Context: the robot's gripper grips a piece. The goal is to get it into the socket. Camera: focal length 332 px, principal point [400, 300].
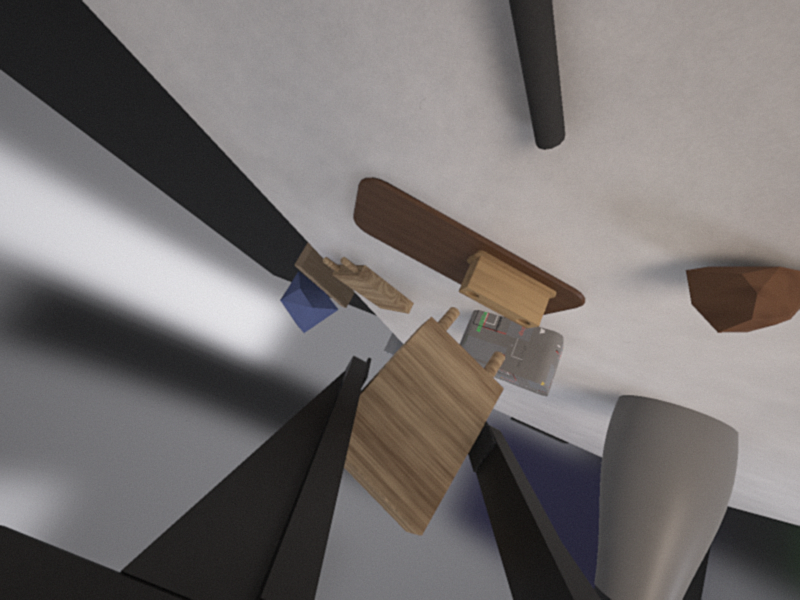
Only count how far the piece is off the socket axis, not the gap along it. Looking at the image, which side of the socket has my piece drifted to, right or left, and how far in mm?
Left, 4.1 mm
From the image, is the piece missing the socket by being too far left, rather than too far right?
Yes
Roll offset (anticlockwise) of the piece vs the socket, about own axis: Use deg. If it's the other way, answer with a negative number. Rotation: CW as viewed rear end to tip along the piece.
0
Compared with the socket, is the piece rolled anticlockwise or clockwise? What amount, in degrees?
0 degrees
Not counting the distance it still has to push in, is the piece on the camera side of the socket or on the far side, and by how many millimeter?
On the camera side, 3.6 mm.
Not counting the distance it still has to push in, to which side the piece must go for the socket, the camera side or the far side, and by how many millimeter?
To the far side, 3.6 mm.
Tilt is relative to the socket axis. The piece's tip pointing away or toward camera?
away
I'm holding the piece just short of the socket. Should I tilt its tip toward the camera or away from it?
Toward the camera.
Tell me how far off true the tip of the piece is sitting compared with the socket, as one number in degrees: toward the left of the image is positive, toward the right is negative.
-10°
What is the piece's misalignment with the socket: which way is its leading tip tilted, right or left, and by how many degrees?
Right, 10 degrees
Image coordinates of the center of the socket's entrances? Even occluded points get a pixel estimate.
[497, 308]
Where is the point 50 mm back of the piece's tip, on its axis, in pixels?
[409, 427]
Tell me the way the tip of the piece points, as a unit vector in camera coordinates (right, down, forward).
[0.58, -0.55, 0.59]
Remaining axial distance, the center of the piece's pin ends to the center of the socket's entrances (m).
0.0145 m
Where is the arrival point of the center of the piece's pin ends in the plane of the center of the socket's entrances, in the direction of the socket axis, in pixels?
[489, 302]
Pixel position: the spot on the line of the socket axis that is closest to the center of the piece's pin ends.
[485, 338]
